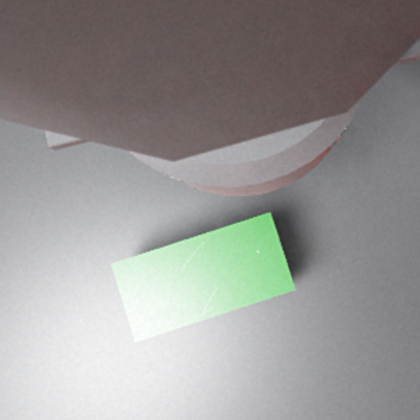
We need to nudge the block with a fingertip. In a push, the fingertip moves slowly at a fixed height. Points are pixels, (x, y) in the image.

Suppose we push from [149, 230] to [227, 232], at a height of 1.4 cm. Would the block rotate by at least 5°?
Yes.
